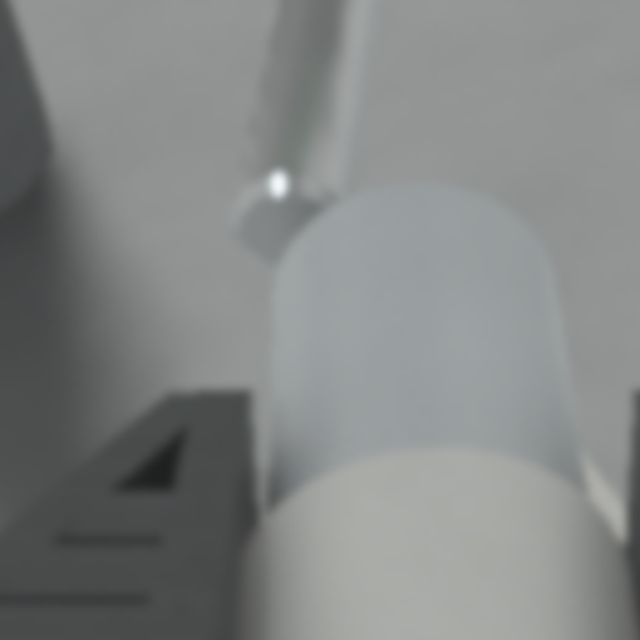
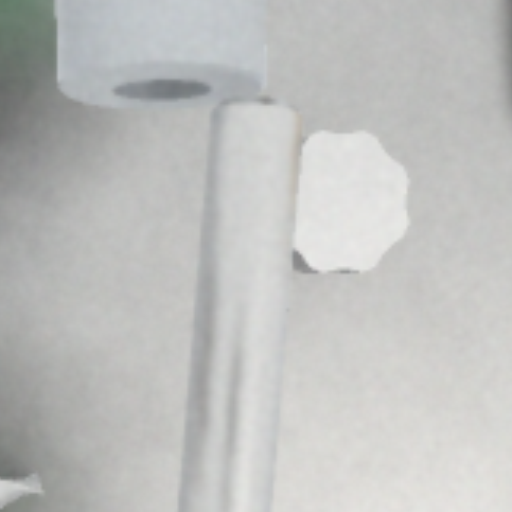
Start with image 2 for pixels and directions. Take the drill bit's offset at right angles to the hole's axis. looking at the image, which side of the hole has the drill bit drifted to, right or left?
right
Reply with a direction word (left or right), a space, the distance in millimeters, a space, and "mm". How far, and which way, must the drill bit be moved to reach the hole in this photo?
left 9 mm
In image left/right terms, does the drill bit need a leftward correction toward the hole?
Yes
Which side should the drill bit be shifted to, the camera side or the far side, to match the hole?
The far side, 4 mm.
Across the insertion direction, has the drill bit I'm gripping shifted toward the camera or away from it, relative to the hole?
It has shifted toward the camera.
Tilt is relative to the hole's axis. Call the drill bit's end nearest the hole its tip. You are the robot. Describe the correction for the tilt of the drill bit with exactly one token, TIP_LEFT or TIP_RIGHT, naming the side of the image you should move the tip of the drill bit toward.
TIP_LEFT
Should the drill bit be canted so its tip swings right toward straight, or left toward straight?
Left
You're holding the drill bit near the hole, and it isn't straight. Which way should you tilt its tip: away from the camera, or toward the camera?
toward
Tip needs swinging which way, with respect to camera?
Toward the camera.
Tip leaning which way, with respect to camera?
Away from the camera.
